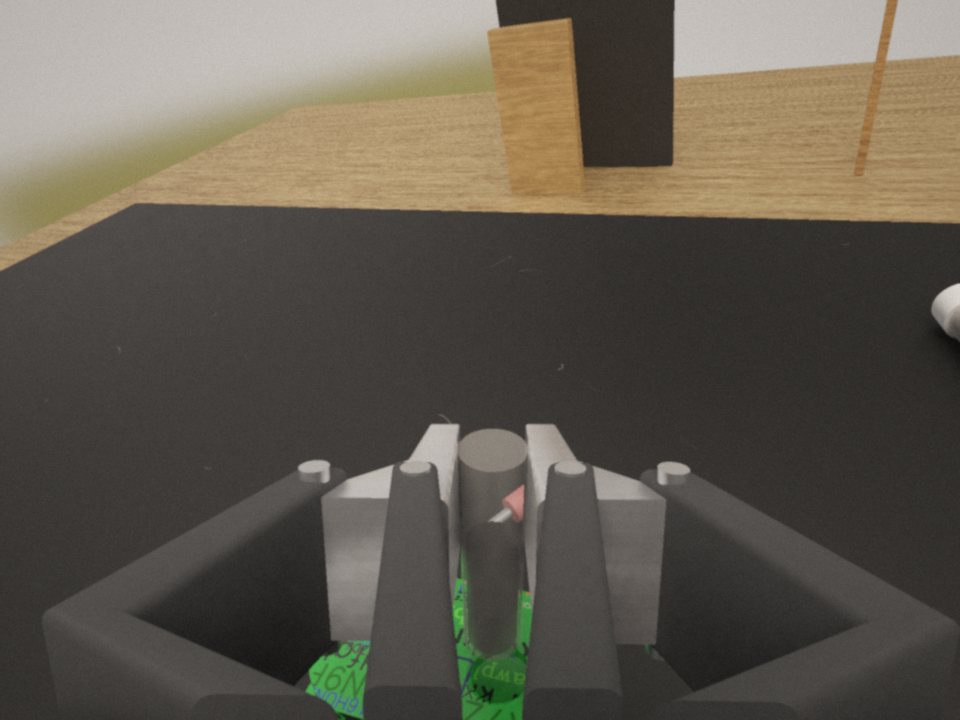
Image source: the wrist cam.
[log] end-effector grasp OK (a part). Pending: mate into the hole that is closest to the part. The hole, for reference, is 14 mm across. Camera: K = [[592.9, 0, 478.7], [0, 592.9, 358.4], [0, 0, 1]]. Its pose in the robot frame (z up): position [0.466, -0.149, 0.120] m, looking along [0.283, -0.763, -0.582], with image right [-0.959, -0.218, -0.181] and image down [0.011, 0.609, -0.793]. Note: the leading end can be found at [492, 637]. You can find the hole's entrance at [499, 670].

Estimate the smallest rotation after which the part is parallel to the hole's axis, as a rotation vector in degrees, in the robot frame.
[-3, 7, 1]

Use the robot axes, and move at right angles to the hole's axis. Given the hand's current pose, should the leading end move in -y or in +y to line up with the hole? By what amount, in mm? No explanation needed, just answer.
0.0 mm

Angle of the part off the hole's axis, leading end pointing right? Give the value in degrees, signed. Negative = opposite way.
-8

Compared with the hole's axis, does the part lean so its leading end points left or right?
left

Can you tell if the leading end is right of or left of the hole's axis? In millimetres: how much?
left, 0.1 mm

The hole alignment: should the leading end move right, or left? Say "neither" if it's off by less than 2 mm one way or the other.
neither

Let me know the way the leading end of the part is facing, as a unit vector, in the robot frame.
[0.13, 0.17, -0.98]

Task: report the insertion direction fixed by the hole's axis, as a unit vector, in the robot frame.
[0.01, 0.12, -0.99]

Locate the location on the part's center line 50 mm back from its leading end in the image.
[492, 458]

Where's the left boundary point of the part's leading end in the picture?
[466, 641]

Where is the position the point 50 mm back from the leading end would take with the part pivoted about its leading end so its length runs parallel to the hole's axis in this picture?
[456, 463]

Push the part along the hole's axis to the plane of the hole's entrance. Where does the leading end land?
[499, 670]
